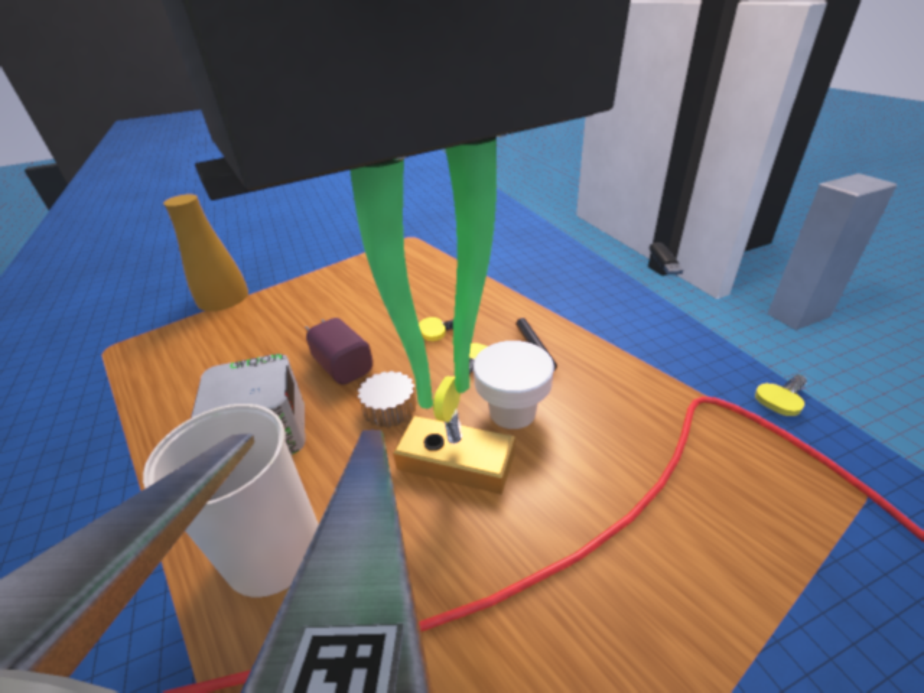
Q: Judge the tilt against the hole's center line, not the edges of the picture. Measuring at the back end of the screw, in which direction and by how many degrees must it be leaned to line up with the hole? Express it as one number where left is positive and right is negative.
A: -3°
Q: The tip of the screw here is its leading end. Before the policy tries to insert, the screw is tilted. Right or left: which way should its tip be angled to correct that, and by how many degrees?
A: Left, 3 degrees
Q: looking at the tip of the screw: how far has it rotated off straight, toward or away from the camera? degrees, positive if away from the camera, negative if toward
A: -6°
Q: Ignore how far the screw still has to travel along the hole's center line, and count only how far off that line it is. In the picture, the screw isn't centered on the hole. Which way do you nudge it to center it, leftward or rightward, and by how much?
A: Leftward, 11.0 mm
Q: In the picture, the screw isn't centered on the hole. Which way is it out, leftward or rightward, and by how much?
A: Rightward, 11.0 mm
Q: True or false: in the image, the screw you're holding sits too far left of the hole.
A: False
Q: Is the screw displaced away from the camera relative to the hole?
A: No
